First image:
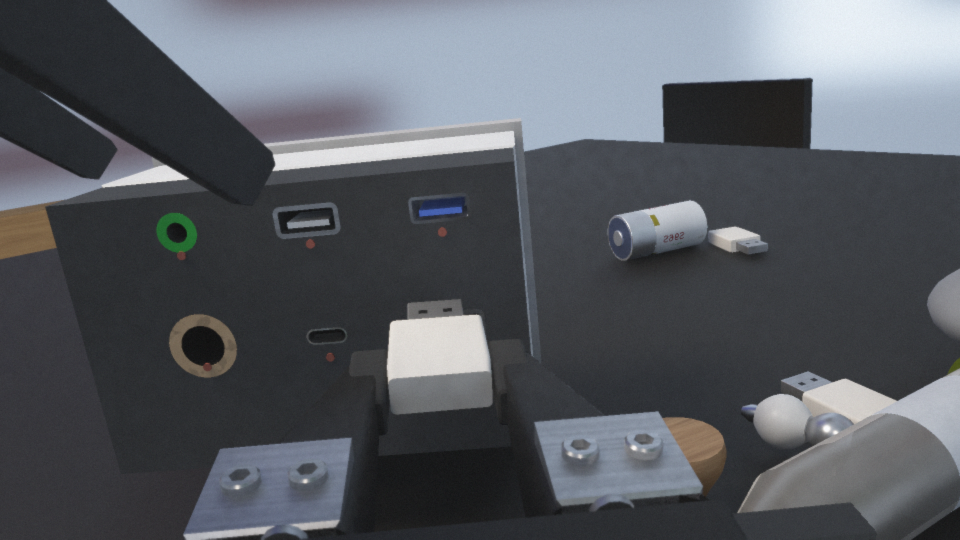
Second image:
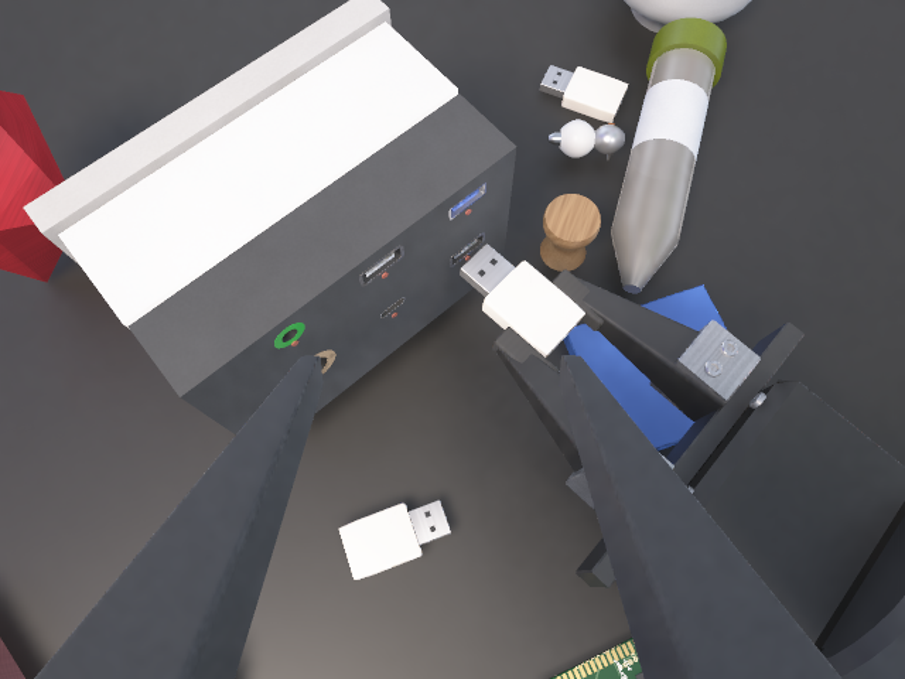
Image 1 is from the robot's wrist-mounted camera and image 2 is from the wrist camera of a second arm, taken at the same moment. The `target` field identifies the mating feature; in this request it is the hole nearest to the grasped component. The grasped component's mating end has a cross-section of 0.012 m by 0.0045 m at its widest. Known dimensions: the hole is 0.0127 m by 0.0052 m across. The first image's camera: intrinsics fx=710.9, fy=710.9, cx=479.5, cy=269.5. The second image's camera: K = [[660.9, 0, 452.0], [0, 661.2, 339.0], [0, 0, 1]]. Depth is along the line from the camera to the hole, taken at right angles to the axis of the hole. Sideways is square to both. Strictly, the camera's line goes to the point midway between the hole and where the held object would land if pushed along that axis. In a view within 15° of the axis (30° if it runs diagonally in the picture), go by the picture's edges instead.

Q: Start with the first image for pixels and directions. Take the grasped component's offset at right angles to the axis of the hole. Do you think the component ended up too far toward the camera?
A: Yes

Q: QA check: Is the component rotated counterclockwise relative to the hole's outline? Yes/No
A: No

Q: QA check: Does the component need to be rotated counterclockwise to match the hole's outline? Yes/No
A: Yes

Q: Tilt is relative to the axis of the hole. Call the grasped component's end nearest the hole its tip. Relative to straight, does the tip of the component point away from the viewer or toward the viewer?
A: toward

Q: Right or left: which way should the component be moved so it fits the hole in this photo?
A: right

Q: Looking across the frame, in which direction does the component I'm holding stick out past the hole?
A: To the left.

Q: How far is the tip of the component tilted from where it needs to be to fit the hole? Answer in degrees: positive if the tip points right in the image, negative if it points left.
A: -7.7°

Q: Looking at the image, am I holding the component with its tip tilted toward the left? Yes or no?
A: Yes

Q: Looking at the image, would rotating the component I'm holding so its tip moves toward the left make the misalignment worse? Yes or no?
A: Yes
